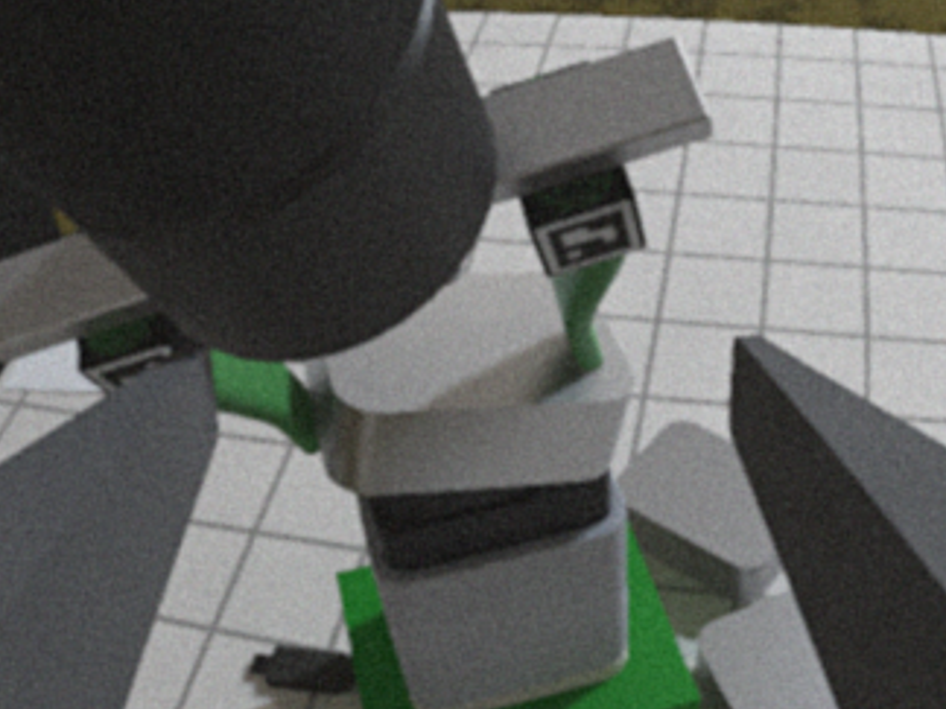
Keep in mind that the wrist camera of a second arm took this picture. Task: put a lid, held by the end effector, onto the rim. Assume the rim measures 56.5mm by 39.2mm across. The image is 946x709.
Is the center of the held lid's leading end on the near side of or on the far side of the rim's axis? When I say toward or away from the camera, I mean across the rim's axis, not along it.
near side

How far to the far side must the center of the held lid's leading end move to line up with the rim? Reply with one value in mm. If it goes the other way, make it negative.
11.4

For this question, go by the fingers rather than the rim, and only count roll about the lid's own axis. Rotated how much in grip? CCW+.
+9°

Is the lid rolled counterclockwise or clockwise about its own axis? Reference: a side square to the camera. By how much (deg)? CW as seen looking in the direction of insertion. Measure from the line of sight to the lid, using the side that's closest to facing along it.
20° counterclockwise

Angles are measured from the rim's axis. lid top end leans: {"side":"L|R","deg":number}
{"side":"R","deg":15}

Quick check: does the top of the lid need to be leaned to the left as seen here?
Yes.

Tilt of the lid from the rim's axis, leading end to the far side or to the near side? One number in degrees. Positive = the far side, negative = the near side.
-5

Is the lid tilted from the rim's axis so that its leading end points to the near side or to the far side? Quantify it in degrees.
5° to the near side

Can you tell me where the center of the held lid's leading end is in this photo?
[456, 416]

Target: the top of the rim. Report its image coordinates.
[478, 447]

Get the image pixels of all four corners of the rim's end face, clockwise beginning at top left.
[350, 416], [569, 364], [616, 478], [376, 538]

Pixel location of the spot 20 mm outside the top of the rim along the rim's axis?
[469, 389]

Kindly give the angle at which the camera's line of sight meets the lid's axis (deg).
50

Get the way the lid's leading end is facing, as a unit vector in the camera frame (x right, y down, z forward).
[-0.15, 0.83, 0.54]

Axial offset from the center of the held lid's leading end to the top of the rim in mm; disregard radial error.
24.2 mm

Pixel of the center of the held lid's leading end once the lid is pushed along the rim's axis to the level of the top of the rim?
[468, 486]

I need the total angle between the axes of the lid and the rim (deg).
16
